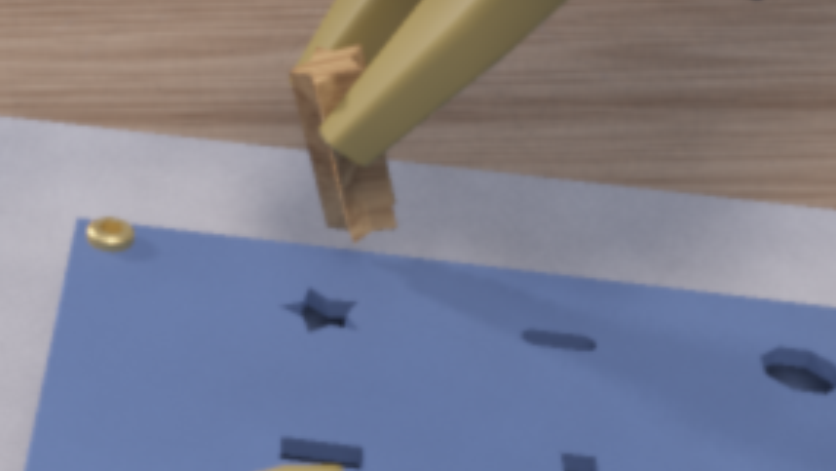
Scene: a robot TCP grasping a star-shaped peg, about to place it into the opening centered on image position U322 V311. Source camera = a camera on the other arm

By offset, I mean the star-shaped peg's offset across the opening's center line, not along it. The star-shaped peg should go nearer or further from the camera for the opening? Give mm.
Nearer, 17.8 mm.
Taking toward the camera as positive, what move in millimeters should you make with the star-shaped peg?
17.8 mm
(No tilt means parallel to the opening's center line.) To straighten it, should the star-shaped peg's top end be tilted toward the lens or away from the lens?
Away from the lens, 7 degrees.
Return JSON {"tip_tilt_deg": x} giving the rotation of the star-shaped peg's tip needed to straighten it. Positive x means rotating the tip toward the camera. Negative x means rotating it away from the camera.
{"tip_tilt_deg": 7}
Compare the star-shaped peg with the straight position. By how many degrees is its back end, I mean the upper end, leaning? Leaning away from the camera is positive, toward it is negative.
-7°
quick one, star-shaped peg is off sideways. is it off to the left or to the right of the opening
to the right
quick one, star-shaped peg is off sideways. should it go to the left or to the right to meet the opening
to the left
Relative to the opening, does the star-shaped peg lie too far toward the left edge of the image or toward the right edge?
It lies too far toward the right edge.
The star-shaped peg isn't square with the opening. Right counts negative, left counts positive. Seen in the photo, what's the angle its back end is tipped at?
19°
